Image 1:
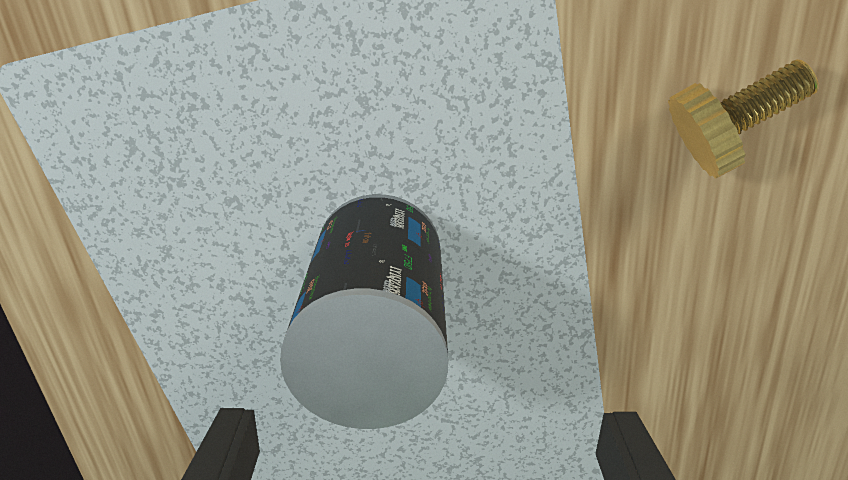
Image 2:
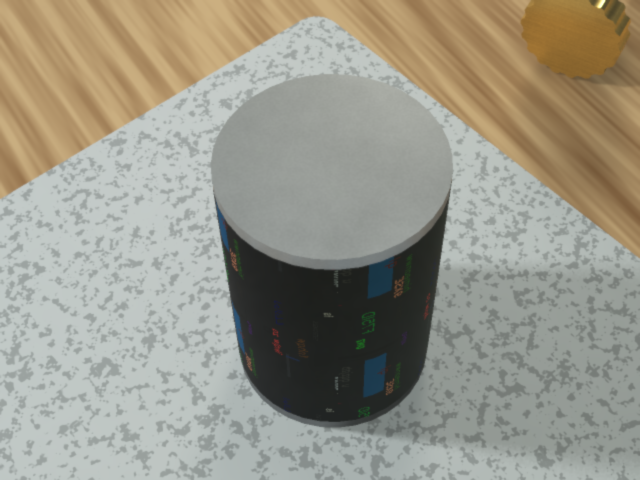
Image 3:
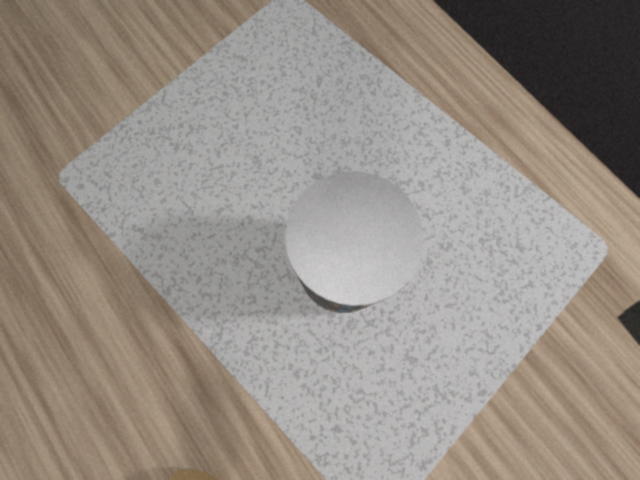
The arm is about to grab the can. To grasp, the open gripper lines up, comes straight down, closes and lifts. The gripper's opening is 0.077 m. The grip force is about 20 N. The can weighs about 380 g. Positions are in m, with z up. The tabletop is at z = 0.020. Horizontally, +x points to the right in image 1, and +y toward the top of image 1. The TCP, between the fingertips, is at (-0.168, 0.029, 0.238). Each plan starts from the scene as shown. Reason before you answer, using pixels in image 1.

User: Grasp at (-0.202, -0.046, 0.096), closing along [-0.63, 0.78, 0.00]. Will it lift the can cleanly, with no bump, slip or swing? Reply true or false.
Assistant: Open fingertips: (301, 282) and (404, 381)
Their height above the table: 0.076 m
Way in: clear.
The fingers overlap it by 0.034 m from their tips.
Width at the pads: 0.072 m
Once gripped, the pads press on it about 10° from head-on.
Weight: about 380 g
Center of mass: (373, 299), 0.011 m horizontally from the middle of where it's gripped
The pads can hold that.
Answer: true

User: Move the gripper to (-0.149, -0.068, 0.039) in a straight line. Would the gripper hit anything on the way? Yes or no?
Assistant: Path of the gripper's tip: (428, 431) to (454, 308)
Height above the table: 0.218 m to 0.019 m
After 0.121 m, a finger hits the can at (357, 325).
Answer: Yes

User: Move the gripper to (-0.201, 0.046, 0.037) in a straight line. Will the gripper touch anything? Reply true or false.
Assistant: Path of the gripper's tip: (428, 431) to (359, 119)
Height above the table: 0.218 m to 0.017 m
Nothing is in the way.
Answer: false
